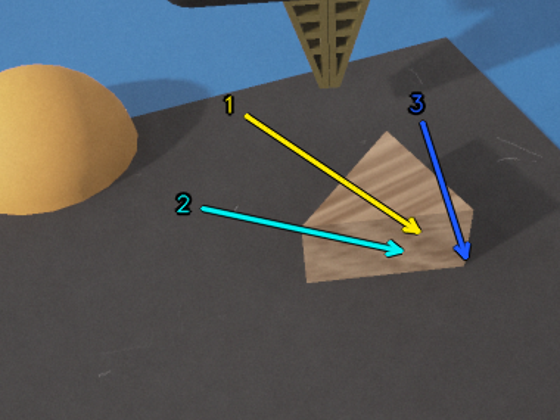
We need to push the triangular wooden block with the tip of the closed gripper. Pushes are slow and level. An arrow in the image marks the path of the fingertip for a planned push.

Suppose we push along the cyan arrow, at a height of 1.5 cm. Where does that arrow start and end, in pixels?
From [203, 208] to [400, 250]

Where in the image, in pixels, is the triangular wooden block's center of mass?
[386, 215]

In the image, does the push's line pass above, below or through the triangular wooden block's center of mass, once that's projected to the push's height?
Below it

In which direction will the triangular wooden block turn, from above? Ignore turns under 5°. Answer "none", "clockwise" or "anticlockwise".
anticlockwise
